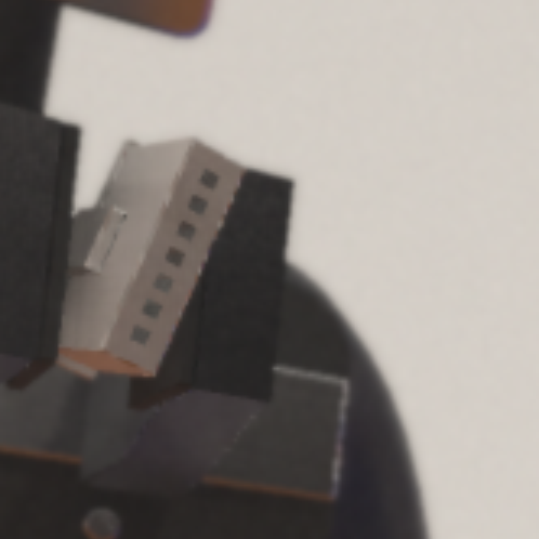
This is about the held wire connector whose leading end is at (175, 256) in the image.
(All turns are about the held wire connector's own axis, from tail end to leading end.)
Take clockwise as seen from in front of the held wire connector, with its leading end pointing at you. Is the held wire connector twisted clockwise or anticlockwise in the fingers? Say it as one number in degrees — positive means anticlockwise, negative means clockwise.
-16
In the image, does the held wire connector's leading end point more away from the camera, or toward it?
Toward
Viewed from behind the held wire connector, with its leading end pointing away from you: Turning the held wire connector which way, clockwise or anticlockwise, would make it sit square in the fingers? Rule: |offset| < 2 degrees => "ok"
Clockwise
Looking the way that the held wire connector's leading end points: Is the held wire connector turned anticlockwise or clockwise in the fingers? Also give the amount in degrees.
Anticlockwise, 16 degrees
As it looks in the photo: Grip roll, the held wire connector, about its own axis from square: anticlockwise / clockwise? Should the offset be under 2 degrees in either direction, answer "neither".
Clockwise
